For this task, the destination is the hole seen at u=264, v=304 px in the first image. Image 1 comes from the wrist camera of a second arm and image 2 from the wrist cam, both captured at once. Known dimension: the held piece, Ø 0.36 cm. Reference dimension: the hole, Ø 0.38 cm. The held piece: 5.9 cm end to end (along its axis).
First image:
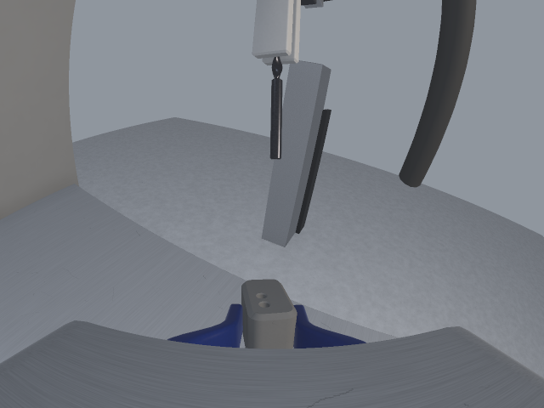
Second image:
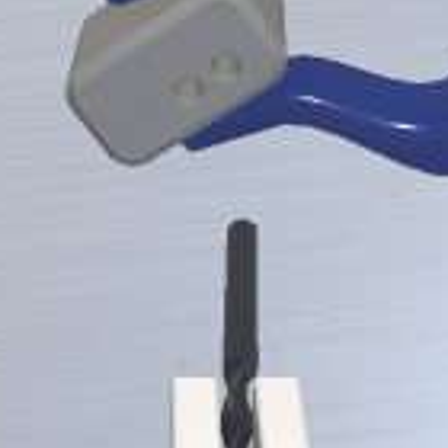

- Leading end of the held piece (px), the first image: (275, 159)
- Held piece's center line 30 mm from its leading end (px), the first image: (277, 70)
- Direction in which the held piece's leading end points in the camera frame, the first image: [-0.02, 0.99, 0.13]
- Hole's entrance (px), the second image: (226, 67)
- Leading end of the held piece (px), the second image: (242, 231)
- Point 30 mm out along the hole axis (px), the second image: (222, 159)
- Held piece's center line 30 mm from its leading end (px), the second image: (239, 392)
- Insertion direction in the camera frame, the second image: [0.06, -0.53, 0.85]
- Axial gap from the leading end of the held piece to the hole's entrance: 53.3 mm
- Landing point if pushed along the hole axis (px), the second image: (245, 50)
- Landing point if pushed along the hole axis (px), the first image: (268, 309)

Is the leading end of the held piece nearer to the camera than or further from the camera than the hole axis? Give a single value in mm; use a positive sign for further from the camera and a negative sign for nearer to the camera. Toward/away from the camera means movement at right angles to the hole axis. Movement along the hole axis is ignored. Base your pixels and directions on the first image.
-3.6

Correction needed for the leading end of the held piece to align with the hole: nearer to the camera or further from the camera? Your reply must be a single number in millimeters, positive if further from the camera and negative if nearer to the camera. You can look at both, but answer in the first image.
+3.6

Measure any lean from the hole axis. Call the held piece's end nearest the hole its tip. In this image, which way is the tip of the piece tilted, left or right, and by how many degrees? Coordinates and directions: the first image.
Right, 2 degrees

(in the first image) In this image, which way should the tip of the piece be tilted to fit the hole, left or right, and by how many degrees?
Left, 2 degrees
